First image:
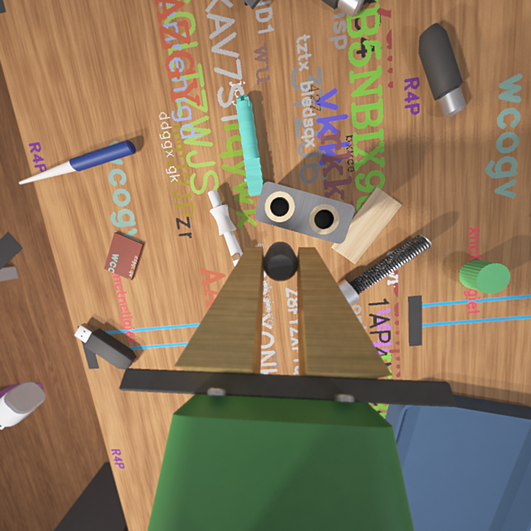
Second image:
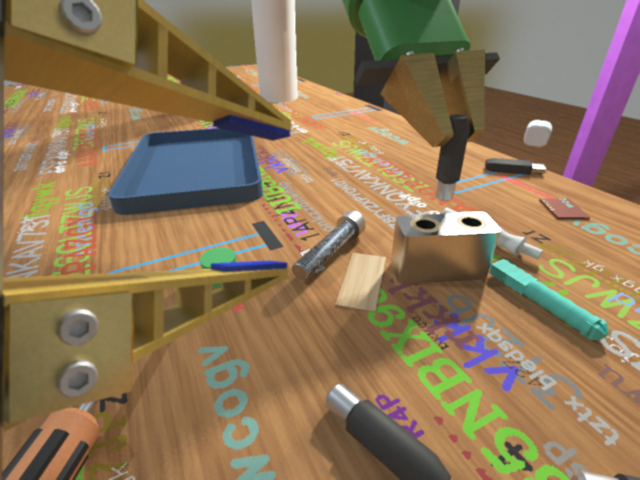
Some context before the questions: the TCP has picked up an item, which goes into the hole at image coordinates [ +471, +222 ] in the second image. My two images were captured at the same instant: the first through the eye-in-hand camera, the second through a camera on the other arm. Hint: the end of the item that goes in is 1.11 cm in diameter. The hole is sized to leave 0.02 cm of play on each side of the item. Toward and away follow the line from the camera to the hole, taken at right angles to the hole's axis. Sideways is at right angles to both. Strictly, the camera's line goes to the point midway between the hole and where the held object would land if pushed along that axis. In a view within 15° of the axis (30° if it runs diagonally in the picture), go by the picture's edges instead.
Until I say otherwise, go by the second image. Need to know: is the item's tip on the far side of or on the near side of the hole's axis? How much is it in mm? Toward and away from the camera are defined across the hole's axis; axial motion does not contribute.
19.2 mm to the far side

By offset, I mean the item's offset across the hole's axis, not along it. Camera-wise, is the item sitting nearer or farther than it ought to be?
farther
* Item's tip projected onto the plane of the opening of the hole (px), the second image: (443, 202)
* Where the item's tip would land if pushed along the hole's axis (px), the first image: (280, 251)

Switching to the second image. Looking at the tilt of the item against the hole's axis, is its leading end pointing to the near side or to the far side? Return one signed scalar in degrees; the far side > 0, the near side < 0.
0
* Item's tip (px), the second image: (444, 198)
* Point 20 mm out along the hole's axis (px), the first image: (279, 203)

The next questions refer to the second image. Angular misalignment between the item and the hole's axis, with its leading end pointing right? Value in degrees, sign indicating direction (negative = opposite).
0
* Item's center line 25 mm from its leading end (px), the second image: (450, 161)
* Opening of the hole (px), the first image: (279, 206)
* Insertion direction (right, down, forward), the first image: [0.07, -0.17, 0.98]
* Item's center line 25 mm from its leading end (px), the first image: (280, 257)
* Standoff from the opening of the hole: 3.0 mm
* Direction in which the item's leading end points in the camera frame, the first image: [0.07, -0.17, 0.98]
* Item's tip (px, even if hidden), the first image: (280, 251)
